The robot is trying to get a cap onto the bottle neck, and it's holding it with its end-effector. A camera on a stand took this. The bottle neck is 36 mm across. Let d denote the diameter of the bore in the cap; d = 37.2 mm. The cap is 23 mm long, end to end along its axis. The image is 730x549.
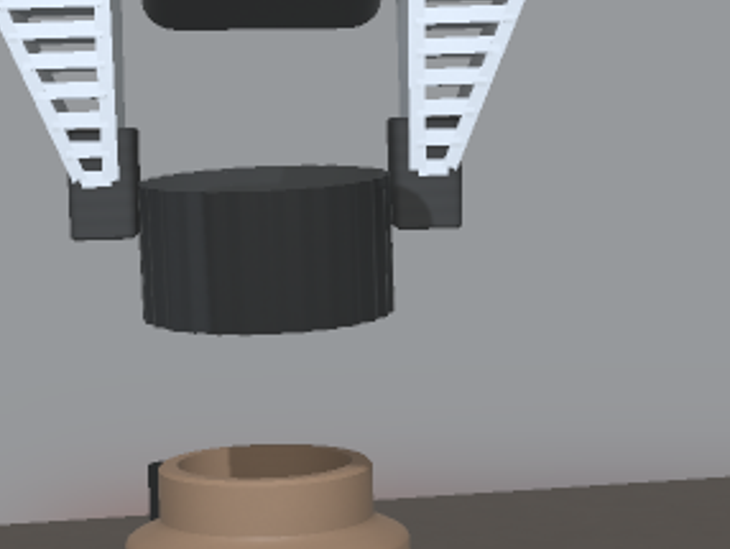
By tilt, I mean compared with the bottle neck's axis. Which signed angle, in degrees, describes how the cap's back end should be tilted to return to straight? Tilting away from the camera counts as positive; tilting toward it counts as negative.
+3°
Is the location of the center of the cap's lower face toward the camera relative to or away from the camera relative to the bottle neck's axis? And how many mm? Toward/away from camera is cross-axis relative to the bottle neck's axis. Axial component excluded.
Hard to tell from this view: somewhere between 6.0 mm away and 17.0 mm away. A closer look or another angle would help.
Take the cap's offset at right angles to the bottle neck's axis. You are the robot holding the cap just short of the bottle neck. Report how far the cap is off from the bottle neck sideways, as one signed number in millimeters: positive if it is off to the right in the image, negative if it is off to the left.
+1.5 mm
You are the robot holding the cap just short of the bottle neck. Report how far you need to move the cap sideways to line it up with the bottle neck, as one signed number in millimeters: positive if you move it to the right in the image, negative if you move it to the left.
-1.5 mm
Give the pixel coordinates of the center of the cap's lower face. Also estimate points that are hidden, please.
[268, 313]
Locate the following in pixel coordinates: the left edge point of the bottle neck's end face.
[162, 464]
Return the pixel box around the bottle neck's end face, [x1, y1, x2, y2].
[162, 444, 367, 481]
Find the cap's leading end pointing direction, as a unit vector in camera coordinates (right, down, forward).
[0.05, 0.98, 0.18]
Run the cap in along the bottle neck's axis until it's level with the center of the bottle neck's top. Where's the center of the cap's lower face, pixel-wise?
[273, 452]
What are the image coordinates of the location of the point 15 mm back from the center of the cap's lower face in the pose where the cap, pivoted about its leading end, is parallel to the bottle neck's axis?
[265, 225]
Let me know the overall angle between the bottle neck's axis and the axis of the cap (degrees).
3°
